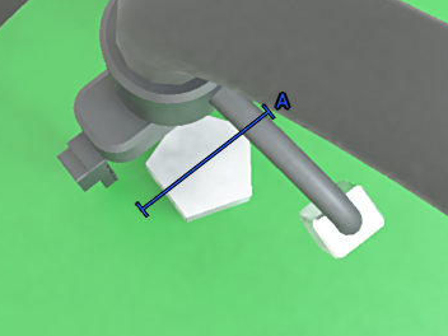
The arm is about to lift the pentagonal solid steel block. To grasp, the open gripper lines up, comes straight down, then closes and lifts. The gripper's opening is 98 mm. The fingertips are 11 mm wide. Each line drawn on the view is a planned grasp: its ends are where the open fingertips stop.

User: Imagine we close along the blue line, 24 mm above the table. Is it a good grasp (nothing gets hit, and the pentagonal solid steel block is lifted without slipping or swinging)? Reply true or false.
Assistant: true
